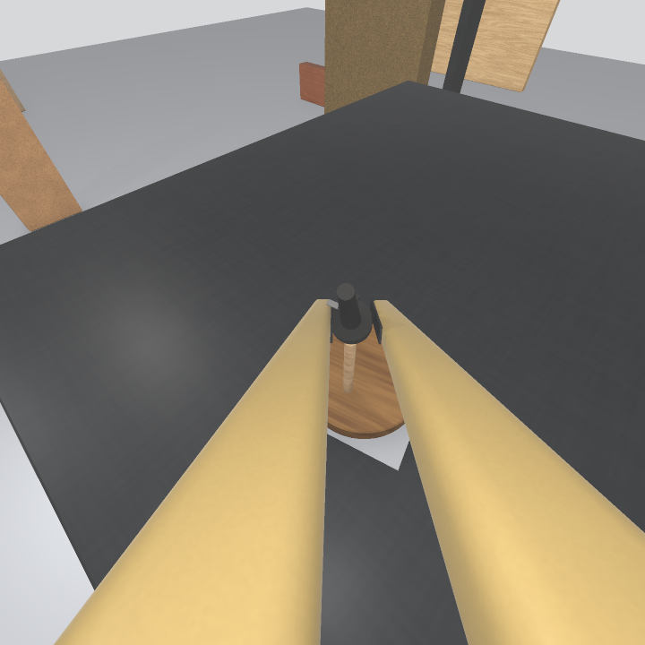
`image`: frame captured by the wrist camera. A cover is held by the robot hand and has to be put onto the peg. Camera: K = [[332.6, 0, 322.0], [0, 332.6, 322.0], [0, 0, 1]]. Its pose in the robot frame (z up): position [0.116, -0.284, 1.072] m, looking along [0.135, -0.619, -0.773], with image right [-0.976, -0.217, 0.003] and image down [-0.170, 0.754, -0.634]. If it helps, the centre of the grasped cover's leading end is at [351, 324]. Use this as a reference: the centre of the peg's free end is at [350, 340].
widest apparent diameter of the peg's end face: 12 px
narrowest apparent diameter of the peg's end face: 10 px
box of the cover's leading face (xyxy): [331, 304, 372, 344]
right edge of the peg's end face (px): [356, 341]
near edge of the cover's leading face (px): [350, 344]
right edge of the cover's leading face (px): [372, 325]
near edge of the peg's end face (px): [350, 346]
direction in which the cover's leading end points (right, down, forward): [0.13, 0.23, 0.97]
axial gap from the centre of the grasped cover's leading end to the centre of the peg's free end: 25.1 mm
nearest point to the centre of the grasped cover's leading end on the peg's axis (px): [352, 310]
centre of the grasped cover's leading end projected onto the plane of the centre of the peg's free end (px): [349, 353]
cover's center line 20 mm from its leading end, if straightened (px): [353, 294]
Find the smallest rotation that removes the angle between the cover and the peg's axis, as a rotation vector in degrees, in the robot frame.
[22, -1, 0]
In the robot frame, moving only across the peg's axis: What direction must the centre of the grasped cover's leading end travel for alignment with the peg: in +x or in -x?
+x
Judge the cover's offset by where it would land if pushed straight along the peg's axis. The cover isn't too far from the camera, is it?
No, it isn't.
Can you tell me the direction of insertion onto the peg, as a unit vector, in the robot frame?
[-0.02, -0.09, -1.00]
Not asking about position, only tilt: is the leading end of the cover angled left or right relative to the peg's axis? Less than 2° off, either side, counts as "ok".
right
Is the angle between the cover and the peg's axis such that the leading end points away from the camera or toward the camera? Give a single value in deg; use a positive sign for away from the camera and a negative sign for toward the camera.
22
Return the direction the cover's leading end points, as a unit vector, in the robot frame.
[-0.03, -0.45, -0.89]
